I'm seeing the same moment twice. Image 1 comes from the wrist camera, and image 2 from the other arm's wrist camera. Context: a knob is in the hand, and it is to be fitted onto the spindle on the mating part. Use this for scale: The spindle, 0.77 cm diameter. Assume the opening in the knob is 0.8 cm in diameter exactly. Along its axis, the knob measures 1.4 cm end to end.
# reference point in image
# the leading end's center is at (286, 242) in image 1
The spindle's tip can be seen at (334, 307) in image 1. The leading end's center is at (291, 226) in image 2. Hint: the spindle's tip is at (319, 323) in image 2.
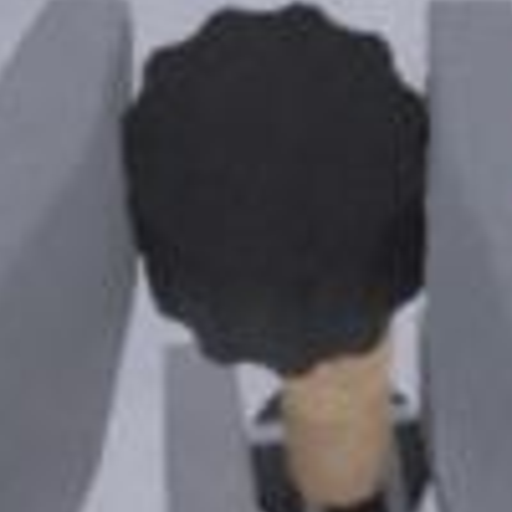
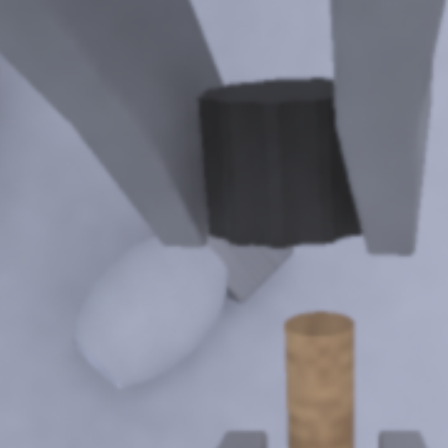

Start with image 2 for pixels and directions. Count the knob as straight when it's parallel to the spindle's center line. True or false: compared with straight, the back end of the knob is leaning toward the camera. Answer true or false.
false
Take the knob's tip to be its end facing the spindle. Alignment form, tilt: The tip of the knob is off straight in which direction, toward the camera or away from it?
The tip is off straight by 2° toward the camera.
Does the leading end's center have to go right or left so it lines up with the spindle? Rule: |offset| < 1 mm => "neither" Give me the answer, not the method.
Right
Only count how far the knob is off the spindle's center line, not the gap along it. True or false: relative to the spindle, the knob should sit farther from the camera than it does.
False
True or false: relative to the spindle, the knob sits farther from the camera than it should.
True
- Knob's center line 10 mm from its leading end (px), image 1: (275, 168)
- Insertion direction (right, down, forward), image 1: [0.03, 0.45, 0.89]
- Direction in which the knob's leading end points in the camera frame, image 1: [0.06, 0.48, 0.87]
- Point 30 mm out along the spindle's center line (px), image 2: (313, 33)
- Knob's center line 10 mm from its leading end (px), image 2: (286, 129)
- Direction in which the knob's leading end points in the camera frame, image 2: [0.05, 0.90, 0.43]
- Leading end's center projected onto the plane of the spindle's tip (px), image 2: (294, 322)
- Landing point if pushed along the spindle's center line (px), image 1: (290, 305)
